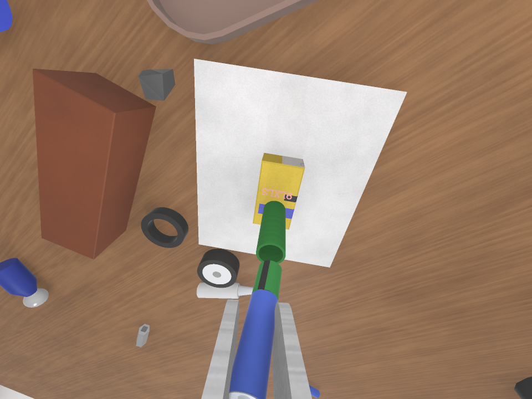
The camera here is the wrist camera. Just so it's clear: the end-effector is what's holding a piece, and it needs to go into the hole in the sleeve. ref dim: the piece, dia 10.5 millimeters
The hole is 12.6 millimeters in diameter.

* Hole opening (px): [270, 254]
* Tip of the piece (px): [270, 268]
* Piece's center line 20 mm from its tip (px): [262, 311]
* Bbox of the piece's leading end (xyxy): [259, 259, 281, 276]
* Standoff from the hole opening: 11 mm
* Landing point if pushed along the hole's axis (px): [271, 250]
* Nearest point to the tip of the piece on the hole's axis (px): [269, 272]
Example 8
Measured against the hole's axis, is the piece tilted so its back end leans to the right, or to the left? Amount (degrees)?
5° left
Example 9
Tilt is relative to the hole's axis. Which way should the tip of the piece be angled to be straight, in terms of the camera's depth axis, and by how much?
Toward the camera, 2°
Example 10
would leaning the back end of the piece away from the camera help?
yes
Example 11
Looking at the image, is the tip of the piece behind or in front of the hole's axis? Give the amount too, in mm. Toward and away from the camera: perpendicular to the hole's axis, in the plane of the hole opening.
3 mm in front
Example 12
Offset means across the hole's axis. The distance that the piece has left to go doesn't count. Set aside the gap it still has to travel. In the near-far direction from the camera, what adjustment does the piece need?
Move it farther from the camera.
